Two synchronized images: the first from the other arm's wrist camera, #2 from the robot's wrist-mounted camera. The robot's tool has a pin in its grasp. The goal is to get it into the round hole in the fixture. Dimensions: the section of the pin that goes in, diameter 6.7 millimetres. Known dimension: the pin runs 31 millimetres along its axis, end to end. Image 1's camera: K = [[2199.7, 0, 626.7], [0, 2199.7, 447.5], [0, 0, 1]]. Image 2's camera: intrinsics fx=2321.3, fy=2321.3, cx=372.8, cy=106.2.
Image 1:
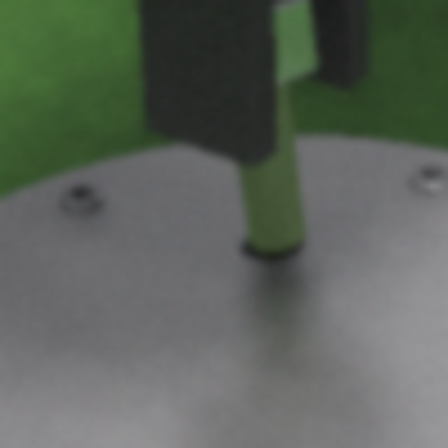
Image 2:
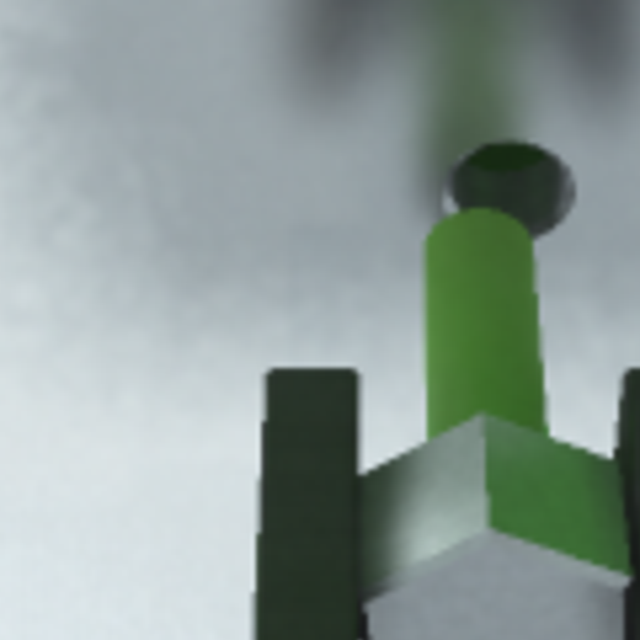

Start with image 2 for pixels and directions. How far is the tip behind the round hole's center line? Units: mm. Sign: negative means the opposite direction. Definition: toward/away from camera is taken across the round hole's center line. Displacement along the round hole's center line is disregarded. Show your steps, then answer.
Image 2: tip at (478, 252), round hole at (508, 193)
Image 1: tip at (277, 235), round hole at (271, 242)
Let g be the gap along the axis, d the offset away from image 2's camera, and s the offset to the right in image 2
s ≈ -2.0 mm
In image 2 it looks 3.5 mm out along the axis: 0.65 g + 0.76 d + 0.01 s = 3.5
In image 1 it looks 0.8 mm out along the axis: 0.84 g - 0.29 d + 0.47 s = 0.8
Solving: g = 2.8 mm, d = 2.2 mm
So: 2.2

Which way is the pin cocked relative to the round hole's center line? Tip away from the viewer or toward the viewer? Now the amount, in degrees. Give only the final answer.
3° away
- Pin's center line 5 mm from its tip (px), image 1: (272, 197)
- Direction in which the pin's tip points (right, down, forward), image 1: [0.02, 0.79, 0.61]
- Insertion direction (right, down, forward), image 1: [-0.03, 0.78, 0.63]
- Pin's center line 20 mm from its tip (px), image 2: (489, 486)
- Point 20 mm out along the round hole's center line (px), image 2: (524, 433)
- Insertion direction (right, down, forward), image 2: [0.00, -0.62, 0.79]
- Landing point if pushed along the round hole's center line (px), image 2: (476, 222)
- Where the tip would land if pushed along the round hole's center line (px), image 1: (279, 255)

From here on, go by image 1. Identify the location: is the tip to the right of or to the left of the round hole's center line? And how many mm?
0.8 mm right

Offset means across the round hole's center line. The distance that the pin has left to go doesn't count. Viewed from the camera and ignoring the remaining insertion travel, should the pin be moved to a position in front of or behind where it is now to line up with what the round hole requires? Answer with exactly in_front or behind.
behind

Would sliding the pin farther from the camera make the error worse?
No
